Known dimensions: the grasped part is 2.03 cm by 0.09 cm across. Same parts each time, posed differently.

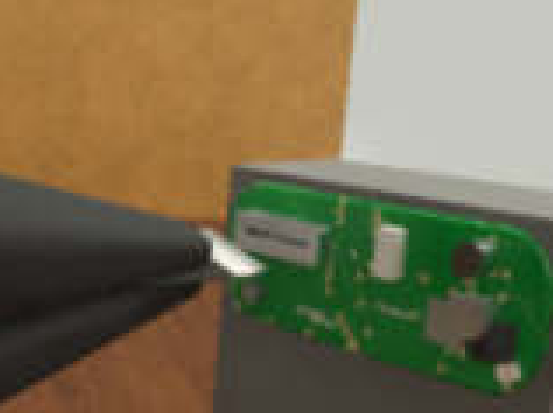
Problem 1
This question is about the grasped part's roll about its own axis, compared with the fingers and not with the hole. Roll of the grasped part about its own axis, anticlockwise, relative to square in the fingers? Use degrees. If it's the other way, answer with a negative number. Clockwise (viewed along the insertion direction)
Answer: 0

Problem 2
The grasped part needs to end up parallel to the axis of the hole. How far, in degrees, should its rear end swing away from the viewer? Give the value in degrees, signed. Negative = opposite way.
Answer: 4

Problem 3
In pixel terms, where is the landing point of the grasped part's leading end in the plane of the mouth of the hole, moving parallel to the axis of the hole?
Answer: (283,245)

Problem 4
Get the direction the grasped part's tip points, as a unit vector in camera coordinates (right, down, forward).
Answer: [0.79, -0.18, 0.59]

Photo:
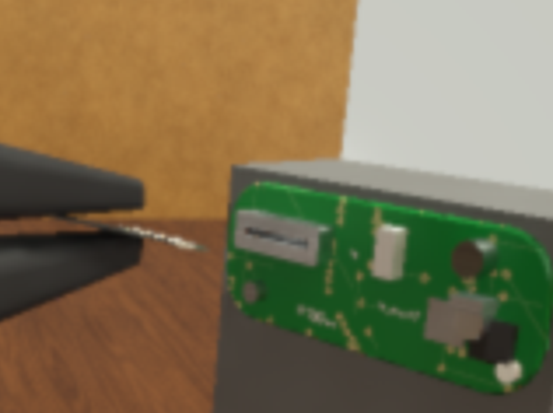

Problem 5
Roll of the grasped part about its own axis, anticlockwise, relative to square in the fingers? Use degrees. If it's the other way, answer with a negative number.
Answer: 0

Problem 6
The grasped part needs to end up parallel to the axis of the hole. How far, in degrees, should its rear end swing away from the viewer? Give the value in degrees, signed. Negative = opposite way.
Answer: 3

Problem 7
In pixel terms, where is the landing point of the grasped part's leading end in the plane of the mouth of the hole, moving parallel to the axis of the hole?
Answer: (270,233)

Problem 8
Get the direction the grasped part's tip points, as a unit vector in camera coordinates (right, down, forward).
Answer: [0.80, 0.07, 0.59]

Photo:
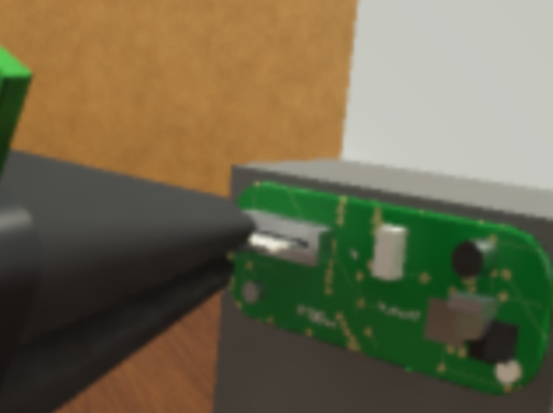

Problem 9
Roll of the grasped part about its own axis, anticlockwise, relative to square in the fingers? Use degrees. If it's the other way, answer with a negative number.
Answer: 27

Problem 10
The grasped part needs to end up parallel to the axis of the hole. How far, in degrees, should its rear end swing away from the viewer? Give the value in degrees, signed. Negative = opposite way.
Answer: 0

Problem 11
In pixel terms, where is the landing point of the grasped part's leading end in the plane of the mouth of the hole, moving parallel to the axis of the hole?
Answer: (274,237)

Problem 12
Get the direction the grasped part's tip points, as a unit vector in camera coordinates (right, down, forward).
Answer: [0.83, -0.16, 0.53]

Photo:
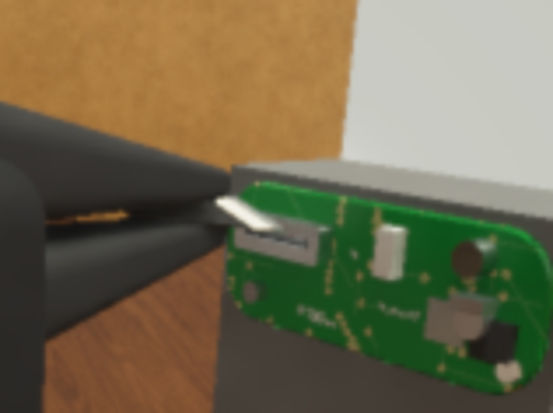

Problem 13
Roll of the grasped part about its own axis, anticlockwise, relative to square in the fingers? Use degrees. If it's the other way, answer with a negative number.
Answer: -13

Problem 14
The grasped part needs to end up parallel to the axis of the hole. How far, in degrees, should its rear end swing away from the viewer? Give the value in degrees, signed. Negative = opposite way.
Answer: -2

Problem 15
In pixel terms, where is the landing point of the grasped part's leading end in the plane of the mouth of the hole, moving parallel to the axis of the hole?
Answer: (278,213)

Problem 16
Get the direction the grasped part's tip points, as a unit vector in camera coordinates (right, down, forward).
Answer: [0.86, -0.01, 0.51]

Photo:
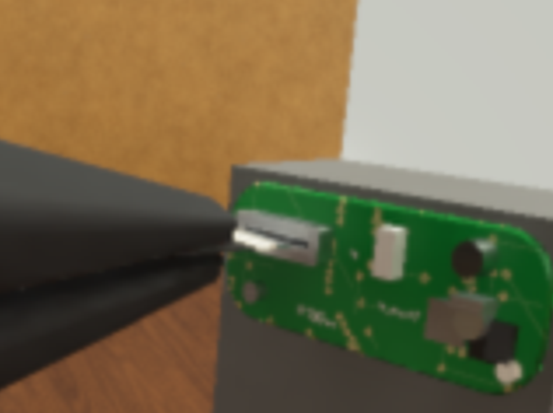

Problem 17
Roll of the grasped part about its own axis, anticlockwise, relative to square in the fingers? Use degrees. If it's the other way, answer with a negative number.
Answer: 18

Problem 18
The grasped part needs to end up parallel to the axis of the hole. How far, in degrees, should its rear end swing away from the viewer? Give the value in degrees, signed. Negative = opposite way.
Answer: -1

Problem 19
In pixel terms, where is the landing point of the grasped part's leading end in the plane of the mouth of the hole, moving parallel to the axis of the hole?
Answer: (267,235)

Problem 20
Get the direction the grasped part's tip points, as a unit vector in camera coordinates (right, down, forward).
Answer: [0.85, -0.14, 0.52]

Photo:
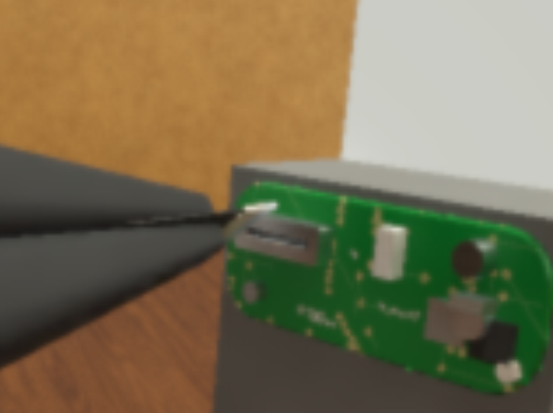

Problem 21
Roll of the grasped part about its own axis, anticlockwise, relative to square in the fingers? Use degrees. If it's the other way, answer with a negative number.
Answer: 0

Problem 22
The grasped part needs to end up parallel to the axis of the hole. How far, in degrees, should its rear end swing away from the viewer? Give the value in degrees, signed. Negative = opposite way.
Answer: 0

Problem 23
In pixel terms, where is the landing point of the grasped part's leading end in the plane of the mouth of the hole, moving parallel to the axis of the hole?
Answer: (262,223)

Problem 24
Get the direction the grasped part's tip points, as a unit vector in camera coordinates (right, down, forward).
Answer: [0.83, -0.19, 0.53]

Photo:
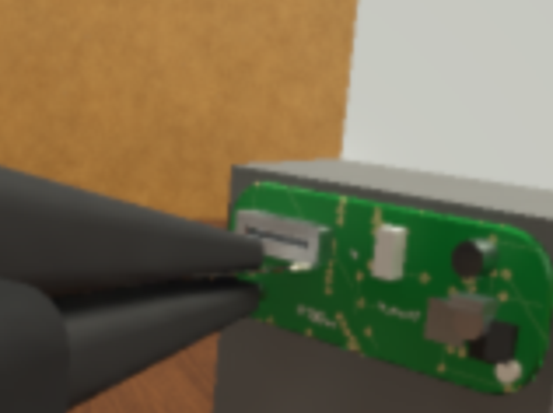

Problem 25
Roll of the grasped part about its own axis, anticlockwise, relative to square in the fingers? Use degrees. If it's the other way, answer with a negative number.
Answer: 15

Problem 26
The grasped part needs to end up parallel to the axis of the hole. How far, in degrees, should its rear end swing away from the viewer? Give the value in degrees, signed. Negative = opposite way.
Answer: 2

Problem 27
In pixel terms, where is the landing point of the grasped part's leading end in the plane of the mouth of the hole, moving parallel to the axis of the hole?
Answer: (290,267)

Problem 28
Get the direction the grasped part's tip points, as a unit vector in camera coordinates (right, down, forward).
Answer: [0.81, -0.14, 0.57]

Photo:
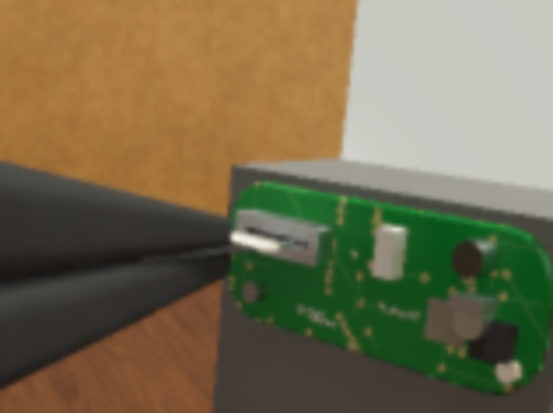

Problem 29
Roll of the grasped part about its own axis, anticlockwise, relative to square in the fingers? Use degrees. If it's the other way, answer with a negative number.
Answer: 0

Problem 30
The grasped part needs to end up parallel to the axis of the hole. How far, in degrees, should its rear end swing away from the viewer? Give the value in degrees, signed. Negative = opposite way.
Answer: 0

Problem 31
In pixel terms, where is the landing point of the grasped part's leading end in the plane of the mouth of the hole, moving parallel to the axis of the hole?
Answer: (274,237)

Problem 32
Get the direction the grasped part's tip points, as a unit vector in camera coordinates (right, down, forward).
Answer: [0.83, -0.16, 0.53]
